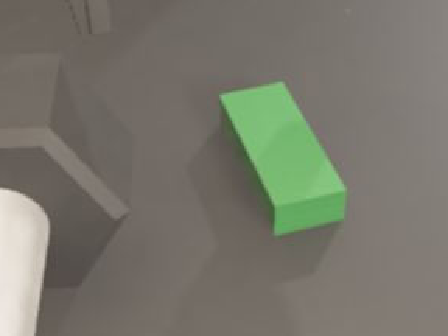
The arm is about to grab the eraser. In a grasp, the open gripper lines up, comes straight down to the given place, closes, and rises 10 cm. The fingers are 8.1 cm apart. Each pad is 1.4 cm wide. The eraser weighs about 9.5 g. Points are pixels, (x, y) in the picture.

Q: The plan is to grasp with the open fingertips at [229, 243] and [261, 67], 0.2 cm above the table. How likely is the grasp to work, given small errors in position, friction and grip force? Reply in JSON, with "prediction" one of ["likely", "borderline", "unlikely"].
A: {"prediction": "borderline"}
